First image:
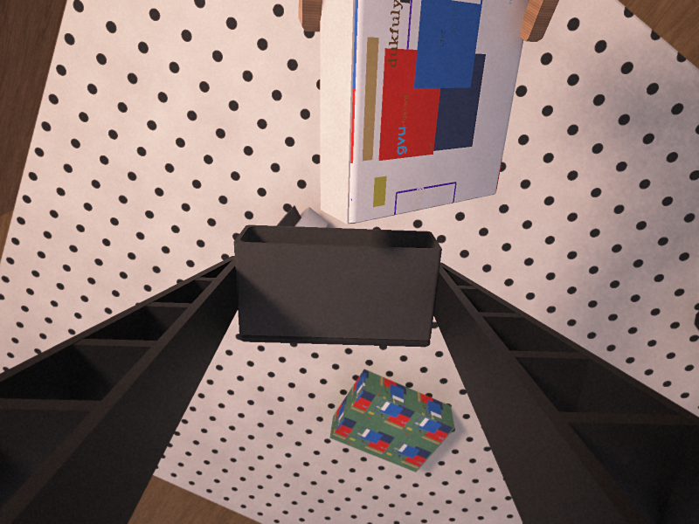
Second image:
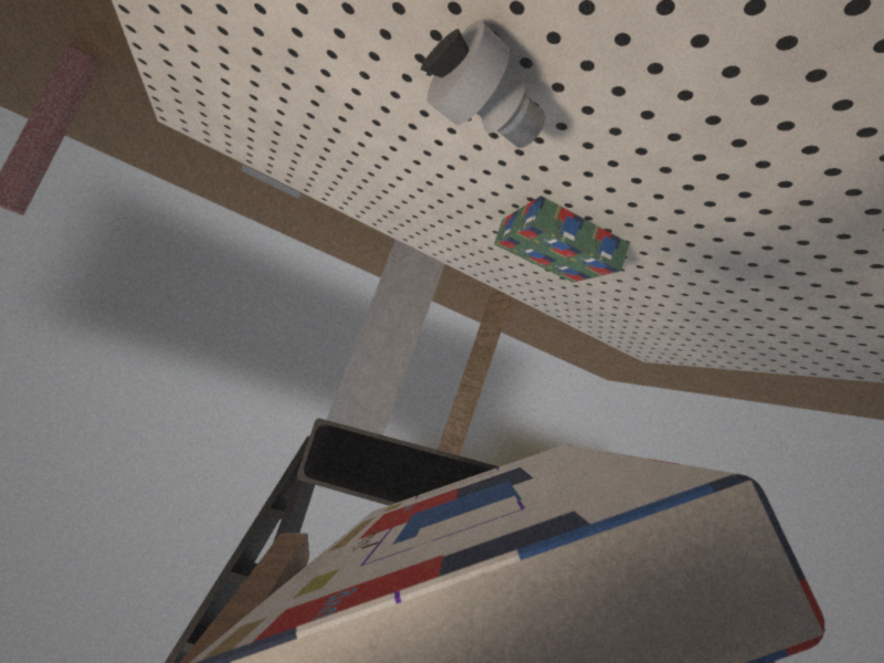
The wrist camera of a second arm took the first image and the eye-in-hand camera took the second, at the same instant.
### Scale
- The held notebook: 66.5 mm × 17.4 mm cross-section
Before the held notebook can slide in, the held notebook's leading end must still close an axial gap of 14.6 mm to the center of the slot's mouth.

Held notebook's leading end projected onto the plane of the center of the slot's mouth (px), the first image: (411, 241)

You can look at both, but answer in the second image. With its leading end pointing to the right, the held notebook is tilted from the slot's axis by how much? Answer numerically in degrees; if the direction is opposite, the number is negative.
2

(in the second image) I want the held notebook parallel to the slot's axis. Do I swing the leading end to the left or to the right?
Left
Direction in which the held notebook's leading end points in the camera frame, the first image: [-0.03, 0.90, 0.43]
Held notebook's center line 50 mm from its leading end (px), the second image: (481, 550)
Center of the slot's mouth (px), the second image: (403, 474)
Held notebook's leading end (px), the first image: (415, 200)

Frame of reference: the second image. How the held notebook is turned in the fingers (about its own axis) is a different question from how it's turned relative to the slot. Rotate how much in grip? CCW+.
-19°
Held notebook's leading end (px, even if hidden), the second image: (477, 506)

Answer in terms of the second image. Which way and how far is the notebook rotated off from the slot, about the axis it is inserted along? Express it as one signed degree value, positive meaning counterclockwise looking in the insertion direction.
+33°

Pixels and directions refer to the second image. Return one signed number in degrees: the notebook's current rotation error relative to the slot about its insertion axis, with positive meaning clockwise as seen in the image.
-33
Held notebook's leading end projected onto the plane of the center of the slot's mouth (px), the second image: (476, 501)

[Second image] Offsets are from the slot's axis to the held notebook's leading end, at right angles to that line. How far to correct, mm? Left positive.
24.5 mm

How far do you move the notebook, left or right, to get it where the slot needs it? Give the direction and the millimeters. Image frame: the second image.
24.5 mm left
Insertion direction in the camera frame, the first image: [-0.04, 0.93, 0.36]
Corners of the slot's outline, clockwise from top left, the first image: (249, 226), (427, 232), (437, 248), (238, 241)
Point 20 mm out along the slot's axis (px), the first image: (340, 181)
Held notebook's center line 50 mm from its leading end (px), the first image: (431, 37)
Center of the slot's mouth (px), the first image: (338, 236)
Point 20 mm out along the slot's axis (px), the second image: (395, 476)

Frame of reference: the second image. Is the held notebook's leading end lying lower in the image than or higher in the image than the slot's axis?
Lower

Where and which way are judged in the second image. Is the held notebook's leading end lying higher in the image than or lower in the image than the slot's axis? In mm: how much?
Lower, 8.6 mm

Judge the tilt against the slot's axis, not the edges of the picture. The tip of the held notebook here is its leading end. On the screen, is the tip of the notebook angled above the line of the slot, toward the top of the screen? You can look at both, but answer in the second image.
Yes

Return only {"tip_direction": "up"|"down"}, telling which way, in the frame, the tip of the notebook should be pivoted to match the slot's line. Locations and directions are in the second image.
{"tip_direction": "down"}
